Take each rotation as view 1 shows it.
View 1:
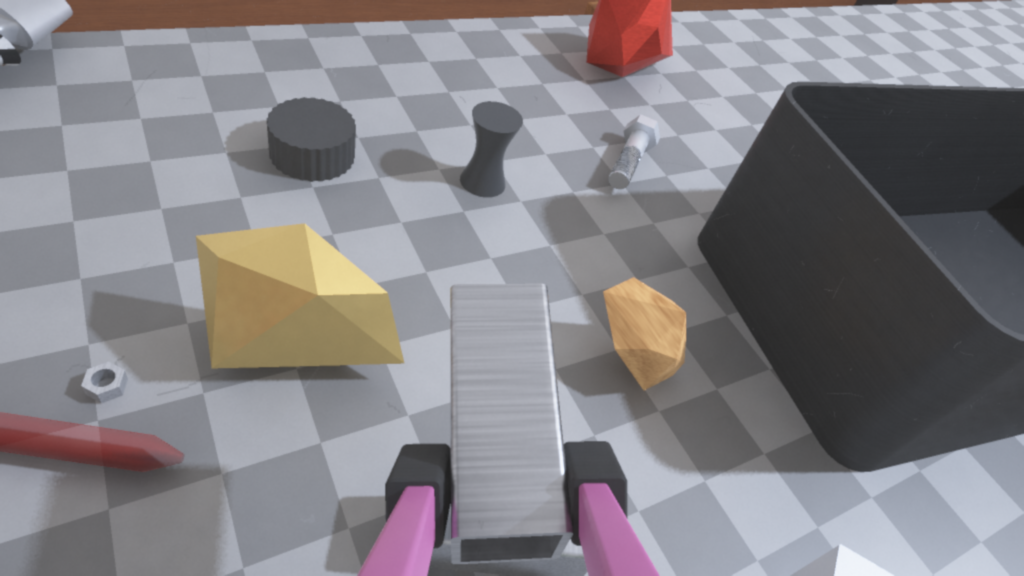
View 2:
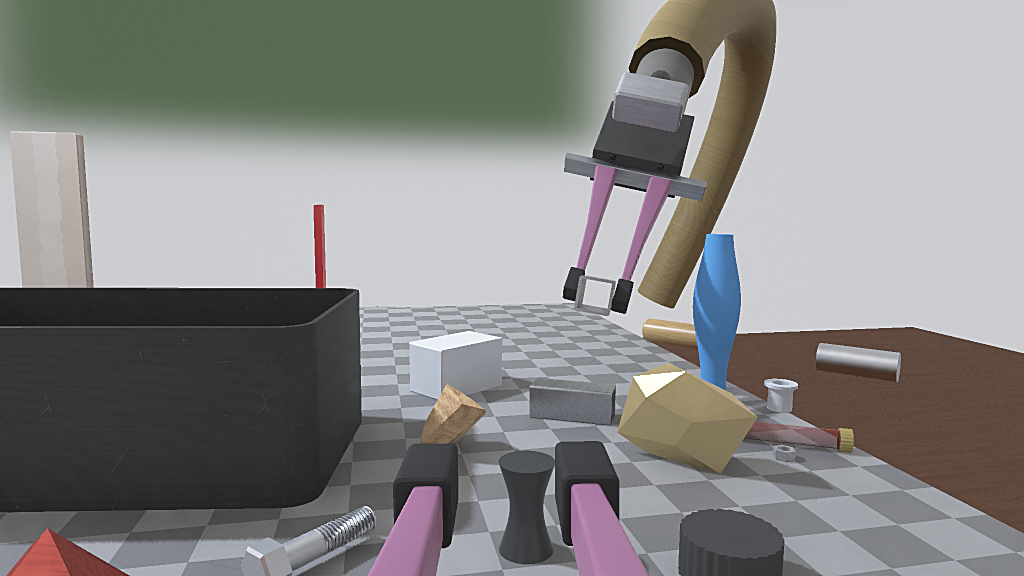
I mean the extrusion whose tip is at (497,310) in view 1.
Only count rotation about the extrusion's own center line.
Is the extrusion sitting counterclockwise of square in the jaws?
no
